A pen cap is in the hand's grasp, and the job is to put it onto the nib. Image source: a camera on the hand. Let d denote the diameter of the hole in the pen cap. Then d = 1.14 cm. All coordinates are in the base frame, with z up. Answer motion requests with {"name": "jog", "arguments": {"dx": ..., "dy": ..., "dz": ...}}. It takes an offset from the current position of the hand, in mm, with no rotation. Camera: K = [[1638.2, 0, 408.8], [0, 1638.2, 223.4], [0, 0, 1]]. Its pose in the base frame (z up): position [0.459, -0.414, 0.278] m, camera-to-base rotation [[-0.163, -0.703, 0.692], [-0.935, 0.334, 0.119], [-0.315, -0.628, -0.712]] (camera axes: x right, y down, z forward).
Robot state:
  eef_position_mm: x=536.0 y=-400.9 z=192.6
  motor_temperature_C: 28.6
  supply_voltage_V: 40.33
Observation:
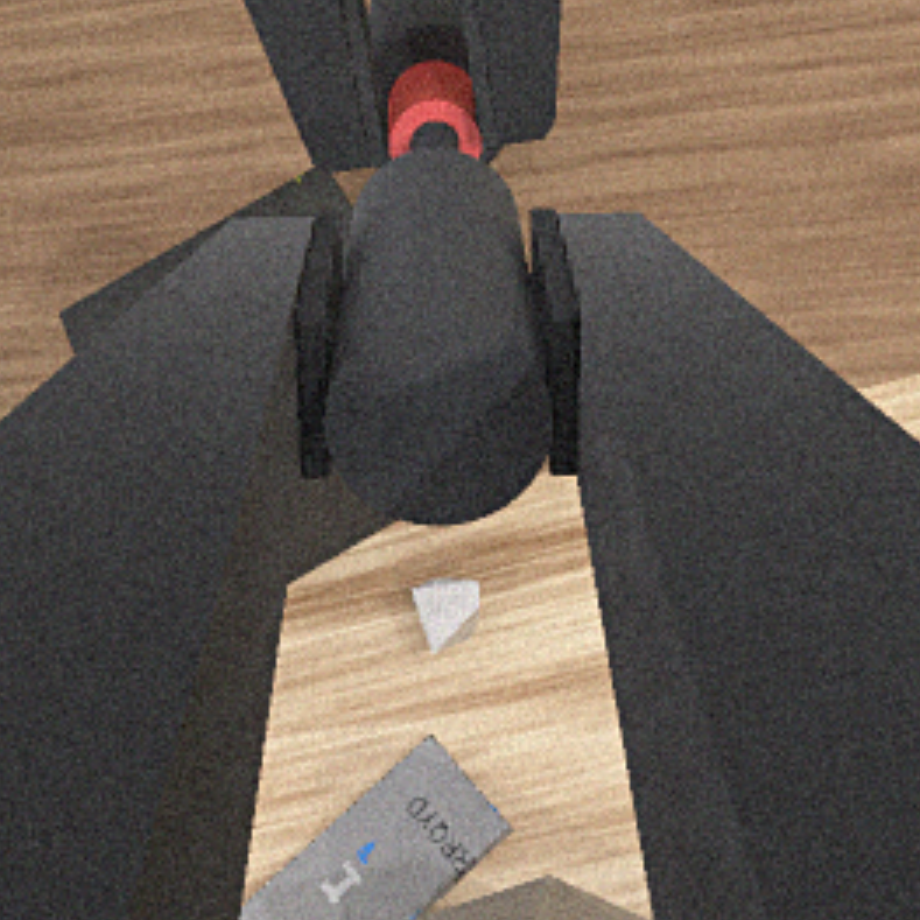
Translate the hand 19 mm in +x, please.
{"name": "jog", "arguments": {"dx": 19.0, "dy": 0.0, "dz": 0.0}}
